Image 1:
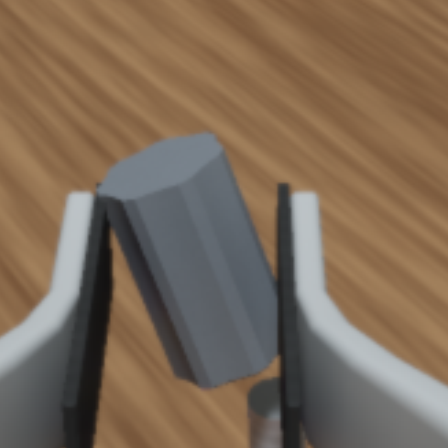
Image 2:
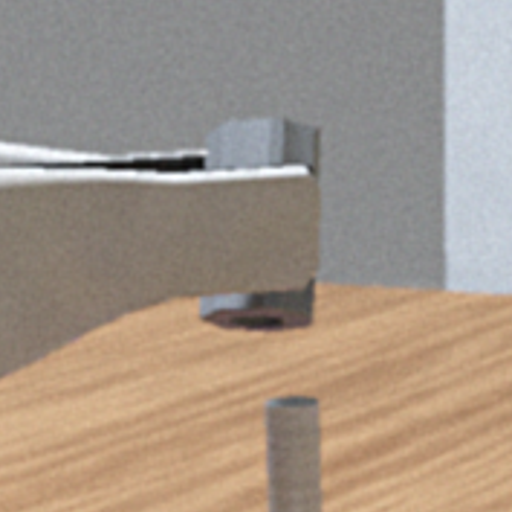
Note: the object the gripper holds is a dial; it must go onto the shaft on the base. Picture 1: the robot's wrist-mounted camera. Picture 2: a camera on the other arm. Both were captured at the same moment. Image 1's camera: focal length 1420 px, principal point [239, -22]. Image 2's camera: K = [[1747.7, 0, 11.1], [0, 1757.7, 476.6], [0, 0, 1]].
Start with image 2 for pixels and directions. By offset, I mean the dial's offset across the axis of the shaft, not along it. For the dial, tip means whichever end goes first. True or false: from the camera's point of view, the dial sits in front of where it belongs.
False
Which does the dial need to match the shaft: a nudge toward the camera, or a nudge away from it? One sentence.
It needs a nudge toward the camera.
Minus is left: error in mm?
-4 mm
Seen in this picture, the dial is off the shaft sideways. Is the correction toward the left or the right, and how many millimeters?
Toward the right, 4 mm
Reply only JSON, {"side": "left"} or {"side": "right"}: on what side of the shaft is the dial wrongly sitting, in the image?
{"side": "left"}
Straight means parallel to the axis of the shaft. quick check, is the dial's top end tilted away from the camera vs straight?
yes
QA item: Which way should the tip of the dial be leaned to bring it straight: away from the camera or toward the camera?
The tip should be leaned 21° away from the camera.
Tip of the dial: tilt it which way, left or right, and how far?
4° to the right
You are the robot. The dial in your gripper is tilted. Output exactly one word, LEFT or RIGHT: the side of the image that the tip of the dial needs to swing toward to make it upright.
RIGHT
